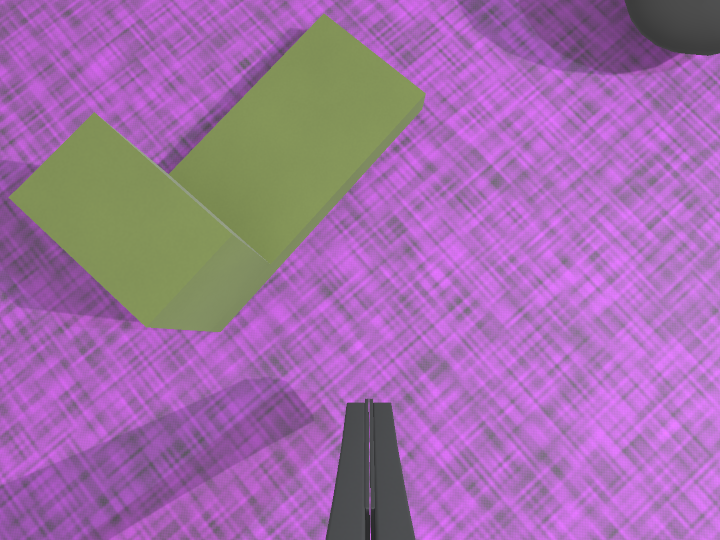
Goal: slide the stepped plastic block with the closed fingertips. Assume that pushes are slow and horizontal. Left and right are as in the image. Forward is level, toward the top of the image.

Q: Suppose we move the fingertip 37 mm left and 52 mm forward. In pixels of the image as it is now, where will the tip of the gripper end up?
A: (249, 243)

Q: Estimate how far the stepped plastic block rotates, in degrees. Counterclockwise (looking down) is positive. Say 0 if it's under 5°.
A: 0

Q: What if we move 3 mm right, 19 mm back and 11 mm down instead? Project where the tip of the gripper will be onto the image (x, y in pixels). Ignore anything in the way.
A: (379, 475)

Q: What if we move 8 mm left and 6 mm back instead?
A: (340, 438)

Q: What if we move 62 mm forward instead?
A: (368, 211)
